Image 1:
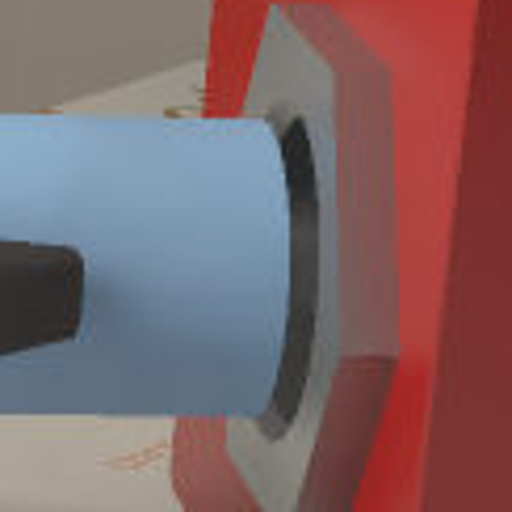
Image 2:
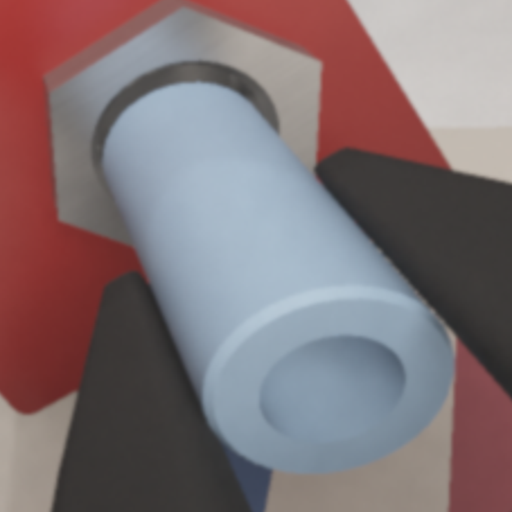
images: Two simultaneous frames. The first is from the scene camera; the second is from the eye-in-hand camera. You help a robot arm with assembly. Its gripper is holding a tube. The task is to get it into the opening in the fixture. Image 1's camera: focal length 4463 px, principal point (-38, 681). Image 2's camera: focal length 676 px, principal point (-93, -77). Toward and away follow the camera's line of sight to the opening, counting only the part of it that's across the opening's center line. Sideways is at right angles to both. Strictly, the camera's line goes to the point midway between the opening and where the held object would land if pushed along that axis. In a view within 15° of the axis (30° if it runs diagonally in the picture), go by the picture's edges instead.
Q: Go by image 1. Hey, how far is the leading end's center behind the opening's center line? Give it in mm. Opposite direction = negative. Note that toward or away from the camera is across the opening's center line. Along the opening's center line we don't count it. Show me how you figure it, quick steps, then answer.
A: Image 1: leading end at (255, 269), opening at (277, 270)
Image 2: leading end at (184, 154), opening at (185, 144)
Let g be the gap along the axis, d the offset away from image 1's camera, and s the offset downward in image 1
s ≈ -0.1 mm
In image 1 it looks 2.4 mm out along the axis: 0.97 g + 0.23 d = 2.4
In image 2 it looks -1.1 mm across the axis (right is positive): -0.94 d + 0.33 s = -1.1
Solving: g = 2.2 mm, d = 1.1 mm
Answer: 1.1
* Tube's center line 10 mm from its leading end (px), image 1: (165, 267)
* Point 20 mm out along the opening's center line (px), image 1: (96, 265)
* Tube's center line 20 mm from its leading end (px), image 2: (231, 230)
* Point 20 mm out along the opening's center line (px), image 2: (231, 215)
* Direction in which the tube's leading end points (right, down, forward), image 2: [0.00, -0.30, 0.95]
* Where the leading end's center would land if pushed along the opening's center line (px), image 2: (180, 148)
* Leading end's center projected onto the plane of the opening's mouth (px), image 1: (275, 269)
